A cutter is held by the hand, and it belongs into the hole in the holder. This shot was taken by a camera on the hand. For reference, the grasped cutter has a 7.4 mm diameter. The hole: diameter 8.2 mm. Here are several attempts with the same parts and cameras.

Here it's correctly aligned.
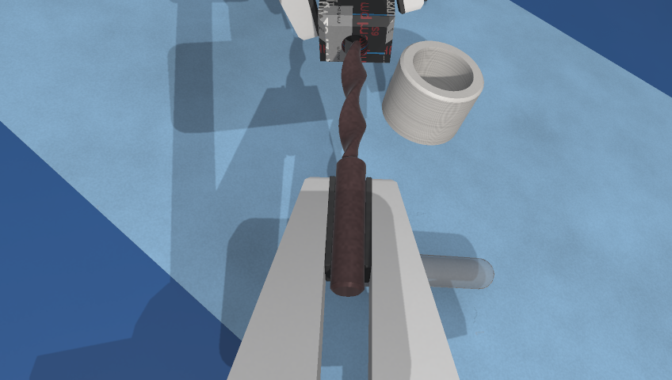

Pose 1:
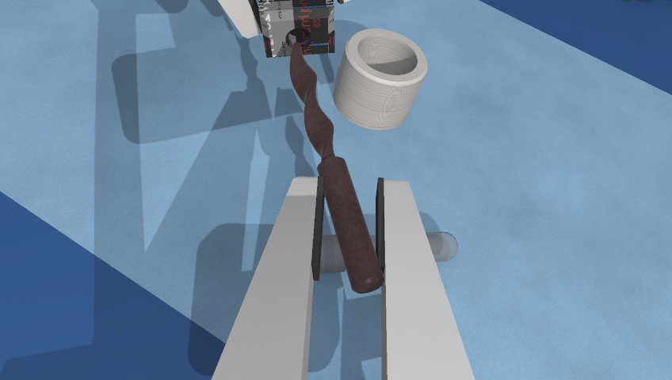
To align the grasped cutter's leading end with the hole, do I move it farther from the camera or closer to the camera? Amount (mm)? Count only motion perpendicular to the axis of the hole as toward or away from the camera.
farther, 2 mm
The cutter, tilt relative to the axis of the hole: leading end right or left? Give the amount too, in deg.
left, 9 degrees
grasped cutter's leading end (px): (296, 51)
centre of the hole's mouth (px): (299, 39)

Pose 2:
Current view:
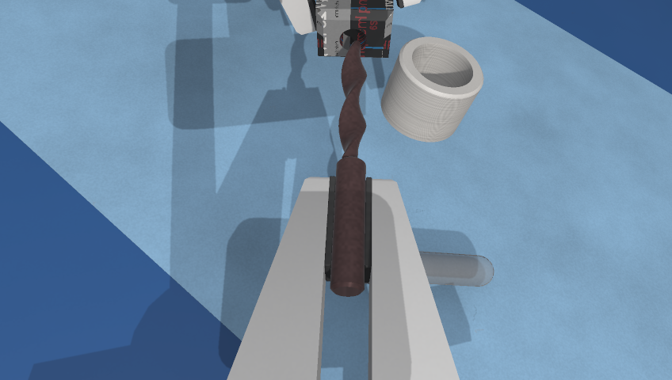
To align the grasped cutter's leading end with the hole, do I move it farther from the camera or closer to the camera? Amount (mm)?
closer, 2 mm
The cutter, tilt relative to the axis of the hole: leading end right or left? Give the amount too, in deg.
0 degrees
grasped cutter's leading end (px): (354, 50)
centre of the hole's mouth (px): (353, 40)

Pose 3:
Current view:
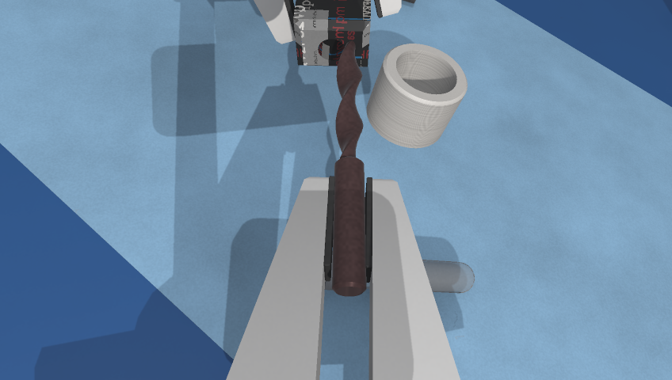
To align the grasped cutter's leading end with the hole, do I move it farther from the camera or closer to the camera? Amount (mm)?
0 mm
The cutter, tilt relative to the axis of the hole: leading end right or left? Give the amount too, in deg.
left, 2 degrees
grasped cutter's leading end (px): (349, 50)
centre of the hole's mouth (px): (331, 49)

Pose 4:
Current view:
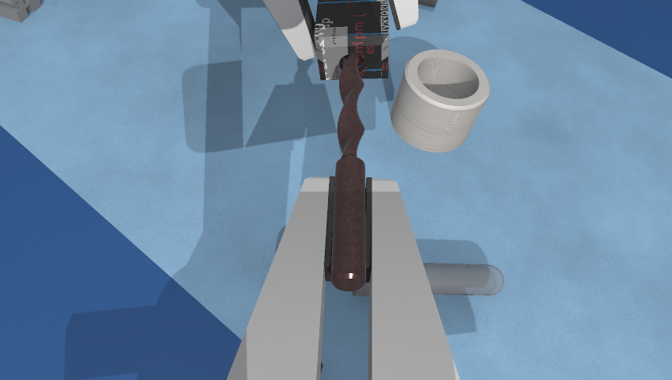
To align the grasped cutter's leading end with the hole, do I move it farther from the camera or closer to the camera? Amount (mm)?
farther, 1 mm
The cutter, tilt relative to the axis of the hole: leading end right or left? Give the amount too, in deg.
left, 1 degree
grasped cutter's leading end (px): (352, 62)
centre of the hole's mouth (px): (352, 64)

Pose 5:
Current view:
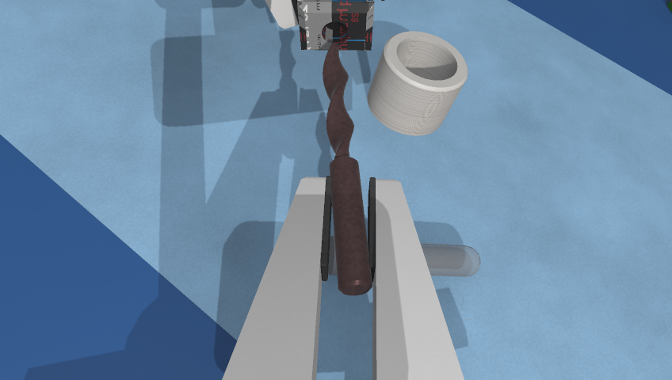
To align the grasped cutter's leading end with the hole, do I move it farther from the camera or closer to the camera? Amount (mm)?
closer, 3 mm
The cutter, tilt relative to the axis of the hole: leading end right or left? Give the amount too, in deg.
left, 5 degrees
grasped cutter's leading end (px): (333, 51)
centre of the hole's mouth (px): (335, 33)

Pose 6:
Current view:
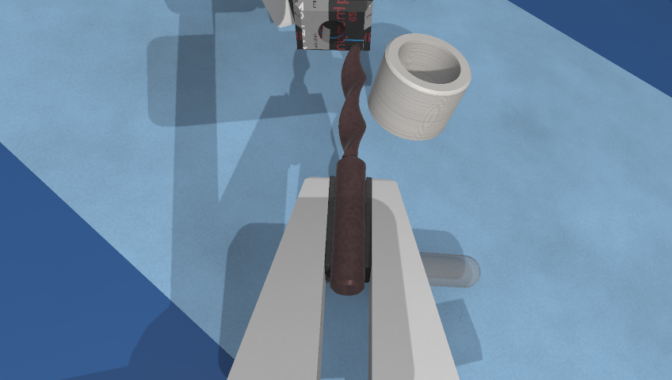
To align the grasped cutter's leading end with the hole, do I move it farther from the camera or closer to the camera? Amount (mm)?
closer, 7 mm
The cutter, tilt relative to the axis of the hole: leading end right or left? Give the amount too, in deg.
0 degrees
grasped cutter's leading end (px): (354, 52)
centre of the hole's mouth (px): (332, 32)

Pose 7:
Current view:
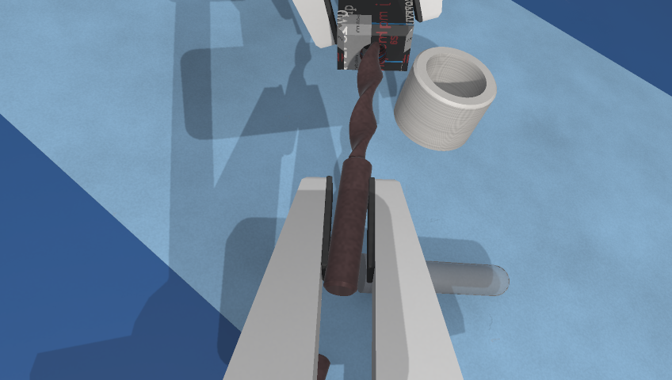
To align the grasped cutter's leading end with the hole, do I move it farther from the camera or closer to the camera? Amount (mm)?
farther, 2 mm
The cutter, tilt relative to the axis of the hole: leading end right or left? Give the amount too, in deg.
right, 5 degrees
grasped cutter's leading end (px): (373, 51)
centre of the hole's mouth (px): (373, 54)
